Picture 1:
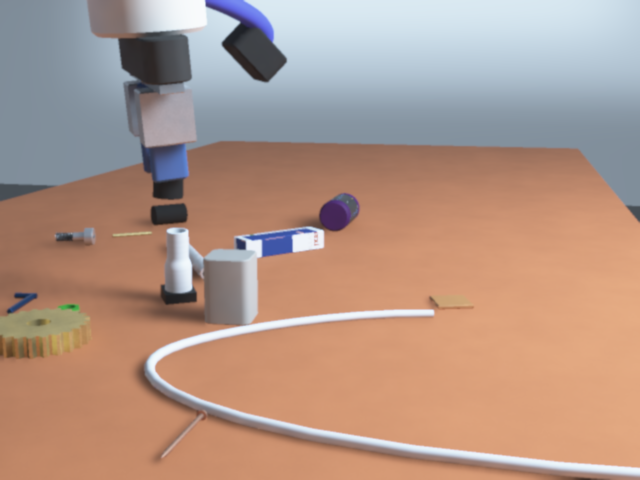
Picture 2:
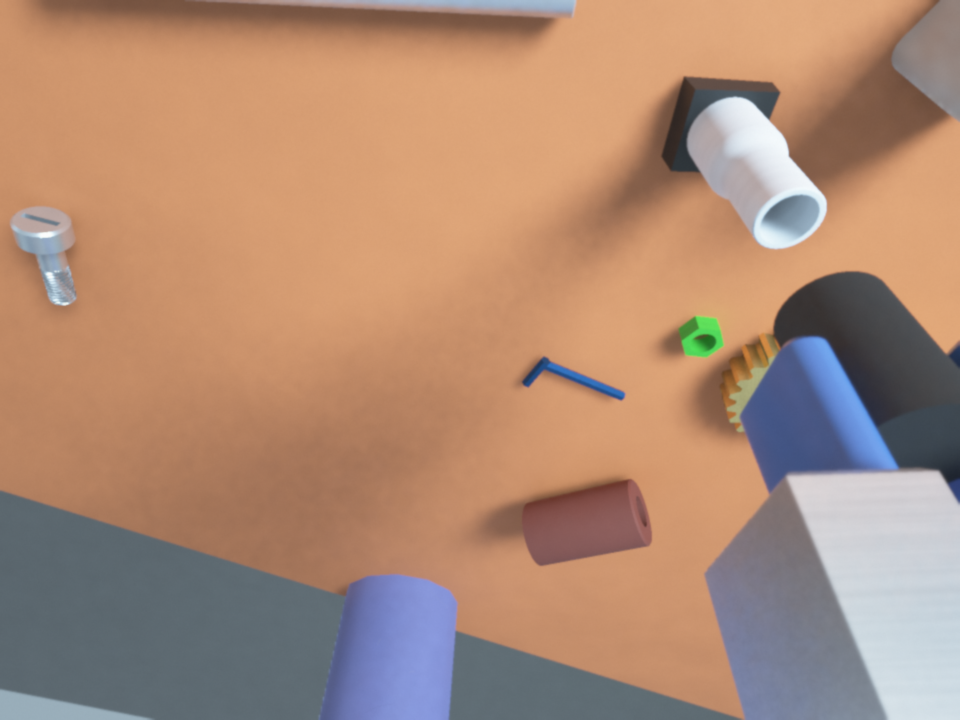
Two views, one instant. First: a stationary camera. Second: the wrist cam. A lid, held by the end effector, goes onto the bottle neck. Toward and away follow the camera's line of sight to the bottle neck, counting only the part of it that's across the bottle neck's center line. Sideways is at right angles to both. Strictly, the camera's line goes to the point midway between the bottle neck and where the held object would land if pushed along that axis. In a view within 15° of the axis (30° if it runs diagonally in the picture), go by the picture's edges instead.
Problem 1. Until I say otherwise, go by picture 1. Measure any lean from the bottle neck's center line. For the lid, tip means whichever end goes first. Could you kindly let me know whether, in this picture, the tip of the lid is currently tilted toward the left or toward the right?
The tip is tilted toward the left.
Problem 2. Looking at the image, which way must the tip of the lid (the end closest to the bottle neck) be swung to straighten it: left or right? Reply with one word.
right
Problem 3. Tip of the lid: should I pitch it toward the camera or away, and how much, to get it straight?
Away, 5.1°
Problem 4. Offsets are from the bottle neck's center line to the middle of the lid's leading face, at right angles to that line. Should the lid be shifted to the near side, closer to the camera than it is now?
No
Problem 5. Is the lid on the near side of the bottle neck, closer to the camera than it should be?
Yes
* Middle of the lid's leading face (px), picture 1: (167, 197)
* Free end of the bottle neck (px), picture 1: (177, 230)
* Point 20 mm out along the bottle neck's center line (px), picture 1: (176, 201)
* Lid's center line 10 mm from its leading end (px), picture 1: (168, 182)
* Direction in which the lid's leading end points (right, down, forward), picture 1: [-0.06, 0.98, 0.20]
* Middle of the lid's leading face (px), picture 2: (829, 315)
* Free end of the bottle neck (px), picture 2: (789, 220)
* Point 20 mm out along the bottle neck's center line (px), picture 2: (835, 280)
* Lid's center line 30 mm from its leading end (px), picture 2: (917, 443)
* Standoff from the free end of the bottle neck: 23 mm
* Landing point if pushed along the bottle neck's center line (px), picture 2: (779, 243)
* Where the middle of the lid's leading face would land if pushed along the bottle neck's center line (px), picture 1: (168, 231)
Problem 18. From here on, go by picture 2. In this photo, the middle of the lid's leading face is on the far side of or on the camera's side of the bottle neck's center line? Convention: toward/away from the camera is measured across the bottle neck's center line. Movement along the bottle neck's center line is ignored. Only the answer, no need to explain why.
Far side
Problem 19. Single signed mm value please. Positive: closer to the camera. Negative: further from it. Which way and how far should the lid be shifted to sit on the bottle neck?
4
